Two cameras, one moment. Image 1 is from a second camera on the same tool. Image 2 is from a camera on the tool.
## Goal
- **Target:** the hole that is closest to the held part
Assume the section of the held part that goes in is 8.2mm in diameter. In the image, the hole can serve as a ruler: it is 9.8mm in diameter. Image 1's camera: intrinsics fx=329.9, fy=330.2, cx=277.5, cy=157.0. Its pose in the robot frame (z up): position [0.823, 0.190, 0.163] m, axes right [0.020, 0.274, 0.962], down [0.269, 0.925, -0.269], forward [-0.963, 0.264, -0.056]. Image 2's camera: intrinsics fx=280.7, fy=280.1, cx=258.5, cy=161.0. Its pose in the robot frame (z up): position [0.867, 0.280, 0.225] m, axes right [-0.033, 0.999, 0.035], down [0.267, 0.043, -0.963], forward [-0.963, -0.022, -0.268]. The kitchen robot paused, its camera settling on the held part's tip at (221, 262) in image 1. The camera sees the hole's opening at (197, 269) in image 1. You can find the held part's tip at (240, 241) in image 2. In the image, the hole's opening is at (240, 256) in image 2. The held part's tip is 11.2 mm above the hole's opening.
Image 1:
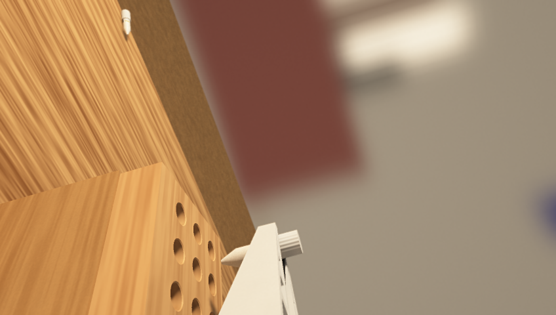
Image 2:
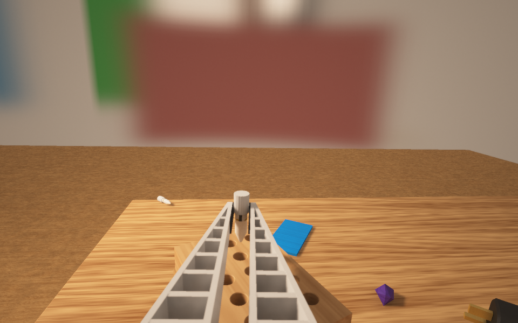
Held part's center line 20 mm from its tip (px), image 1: (265, 250)
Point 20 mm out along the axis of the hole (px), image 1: (240, 258)
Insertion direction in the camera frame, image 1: [-0.96, 0.27, 0.06]
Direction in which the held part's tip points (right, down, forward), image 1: [-0.96, 0.27, 0.06]
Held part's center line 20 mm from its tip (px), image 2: (241, 215)
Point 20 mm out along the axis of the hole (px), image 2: (240, 230)
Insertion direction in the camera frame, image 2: [-0.04, 0.96, 0.27]
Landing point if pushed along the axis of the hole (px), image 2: (240, 255)
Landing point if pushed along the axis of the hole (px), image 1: (197, 268)
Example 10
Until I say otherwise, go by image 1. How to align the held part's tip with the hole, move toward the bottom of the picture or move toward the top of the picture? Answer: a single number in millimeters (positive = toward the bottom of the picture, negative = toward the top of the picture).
+0.4
